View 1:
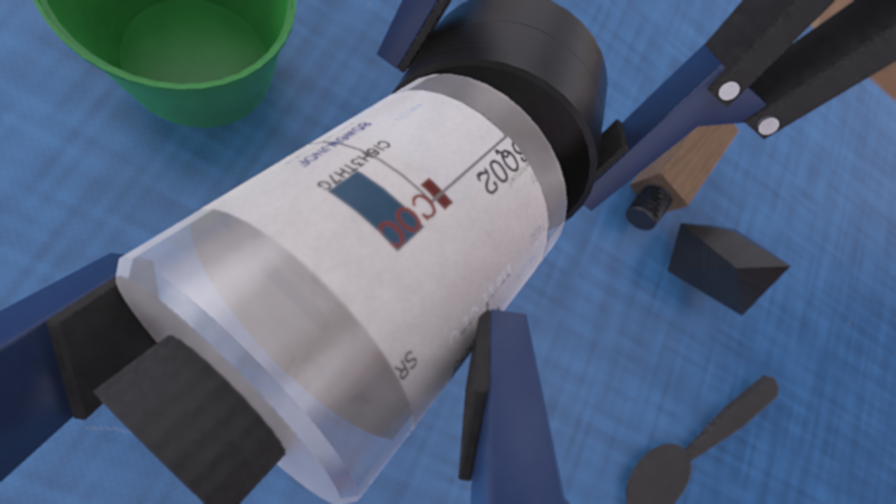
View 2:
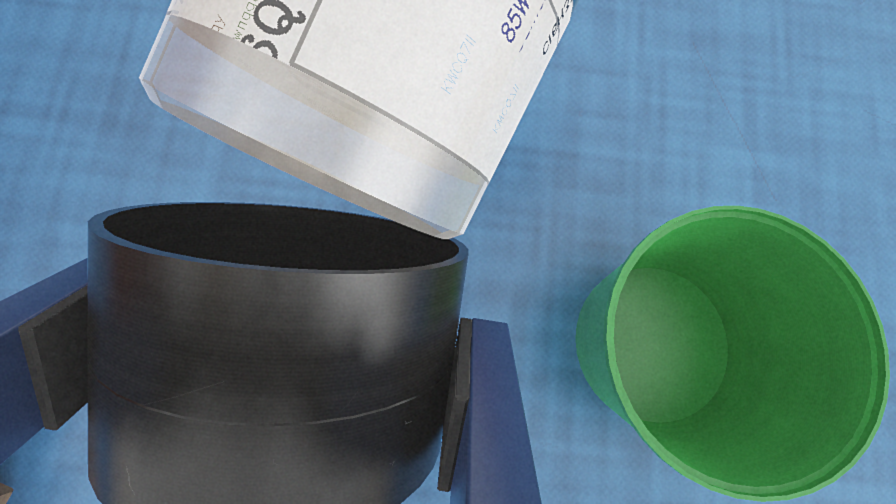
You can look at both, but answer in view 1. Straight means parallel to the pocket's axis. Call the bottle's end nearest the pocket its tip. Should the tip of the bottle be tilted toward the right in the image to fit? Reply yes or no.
no

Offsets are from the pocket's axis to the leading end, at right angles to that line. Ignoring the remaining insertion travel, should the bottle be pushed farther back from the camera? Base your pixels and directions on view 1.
Yes.

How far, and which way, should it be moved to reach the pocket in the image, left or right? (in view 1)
1.6 mm right

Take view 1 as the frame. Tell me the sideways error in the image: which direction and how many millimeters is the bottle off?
Left, 1.6 mm
